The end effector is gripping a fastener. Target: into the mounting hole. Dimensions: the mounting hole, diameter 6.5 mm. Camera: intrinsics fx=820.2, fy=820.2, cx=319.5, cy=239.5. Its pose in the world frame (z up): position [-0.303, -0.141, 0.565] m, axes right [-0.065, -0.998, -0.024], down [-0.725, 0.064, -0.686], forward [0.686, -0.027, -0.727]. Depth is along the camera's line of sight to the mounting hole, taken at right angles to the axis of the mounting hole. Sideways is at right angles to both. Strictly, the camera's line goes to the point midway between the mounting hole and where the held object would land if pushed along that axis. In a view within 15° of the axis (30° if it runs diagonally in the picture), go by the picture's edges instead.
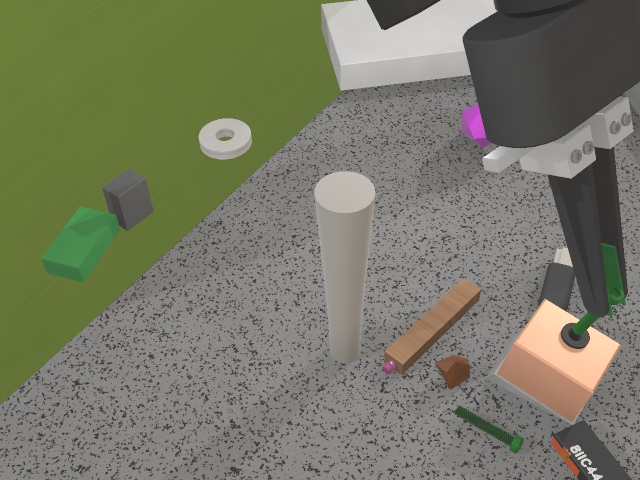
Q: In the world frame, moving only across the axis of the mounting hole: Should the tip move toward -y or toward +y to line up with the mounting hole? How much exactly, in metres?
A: -y, 0.0050 m

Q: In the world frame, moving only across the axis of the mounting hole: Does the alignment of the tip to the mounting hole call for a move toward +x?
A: Yes

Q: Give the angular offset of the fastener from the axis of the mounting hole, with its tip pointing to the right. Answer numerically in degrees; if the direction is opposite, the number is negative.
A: -8.0

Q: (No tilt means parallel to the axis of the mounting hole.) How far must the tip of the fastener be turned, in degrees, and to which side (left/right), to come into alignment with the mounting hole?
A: 8.0 degrees, right

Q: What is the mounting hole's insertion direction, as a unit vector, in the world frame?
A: [0.10, 0.11, -0.99]

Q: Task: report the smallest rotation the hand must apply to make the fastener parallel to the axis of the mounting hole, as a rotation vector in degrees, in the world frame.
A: [-8, 3, 0]

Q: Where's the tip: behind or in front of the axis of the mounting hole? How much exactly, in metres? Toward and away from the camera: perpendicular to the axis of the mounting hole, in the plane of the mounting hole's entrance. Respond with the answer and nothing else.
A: In front, 0.0073 m

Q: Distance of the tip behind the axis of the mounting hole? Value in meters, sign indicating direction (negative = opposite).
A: -0.0073

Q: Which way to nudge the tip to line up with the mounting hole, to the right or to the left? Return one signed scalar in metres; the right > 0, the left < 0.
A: +0.0004

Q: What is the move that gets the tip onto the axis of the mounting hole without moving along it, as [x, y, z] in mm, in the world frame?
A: [5.3, -5.0, -0.1]

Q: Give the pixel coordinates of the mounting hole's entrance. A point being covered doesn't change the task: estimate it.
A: [575, 334]

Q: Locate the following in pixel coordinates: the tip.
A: [577, 330]

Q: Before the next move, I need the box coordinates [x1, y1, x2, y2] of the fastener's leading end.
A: [572, 325, 583, 335]

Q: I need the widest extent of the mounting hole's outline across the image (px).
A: 13 px

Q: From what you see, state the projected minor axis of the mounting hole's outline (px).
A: 10 px

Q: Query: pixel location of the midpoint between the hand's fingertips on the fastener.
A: [607, 306]

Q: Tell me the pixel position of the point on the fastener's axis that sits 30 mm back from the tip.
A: [607, 300]

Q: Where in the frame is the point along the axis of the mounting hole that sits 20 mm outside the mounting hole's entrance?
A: [589, 314]

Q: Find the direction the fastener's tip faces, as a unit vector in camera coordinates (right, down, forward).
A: [-0.23, 0.56, 0.79]

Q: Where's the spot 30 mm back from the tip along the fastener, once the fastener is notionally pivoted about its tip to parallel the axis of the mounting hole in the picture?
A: [599, 297]

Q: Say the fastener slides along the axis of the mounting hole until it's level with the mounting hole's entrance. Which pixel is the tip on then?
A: [569, 343]
